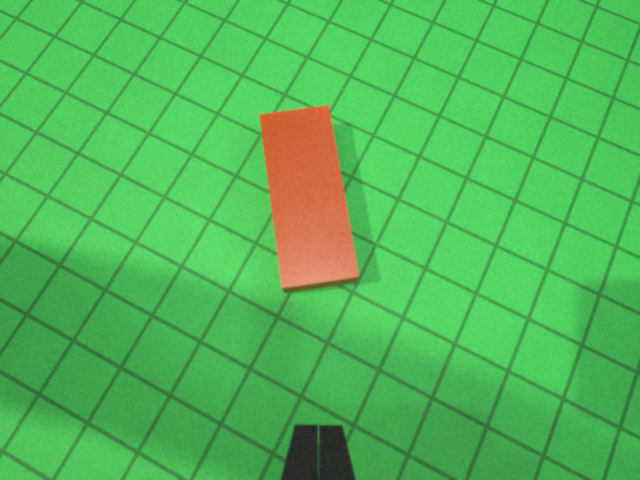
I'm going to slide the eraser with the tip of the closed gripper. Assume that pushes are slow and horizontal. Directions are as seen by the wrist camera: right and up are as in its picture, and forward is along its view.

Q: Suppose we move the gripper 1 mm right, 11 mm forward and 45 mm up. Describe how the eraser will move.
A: It slides along with almost no turn.
